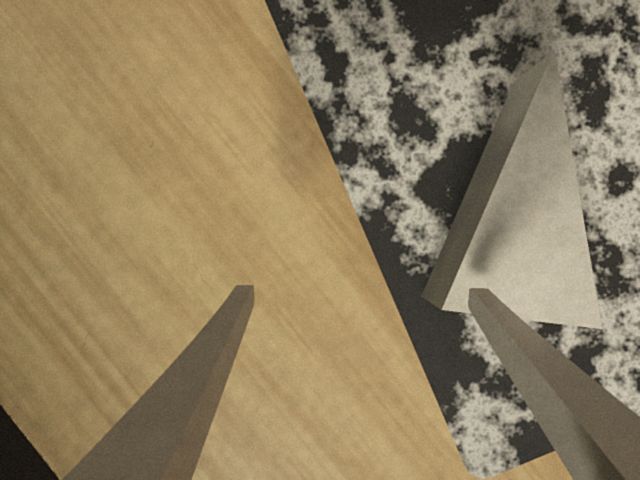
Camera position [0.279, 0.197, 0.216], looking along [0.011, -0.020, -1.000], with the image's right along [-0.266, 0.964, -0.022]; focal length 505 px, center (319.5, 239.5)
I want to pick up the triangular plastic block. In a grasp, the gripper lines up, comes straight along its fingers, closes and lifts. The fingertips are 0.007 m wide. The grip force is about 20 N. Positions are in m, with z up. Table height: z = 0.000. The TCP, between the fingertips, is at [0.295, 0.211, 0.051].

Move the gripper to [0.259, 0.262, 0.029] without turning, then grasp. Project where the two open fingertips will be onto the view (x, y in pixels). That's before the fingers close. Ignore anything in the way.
[421, 230] and [613, 232]

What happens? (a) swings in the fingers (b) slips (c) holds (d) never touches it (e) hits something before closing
c
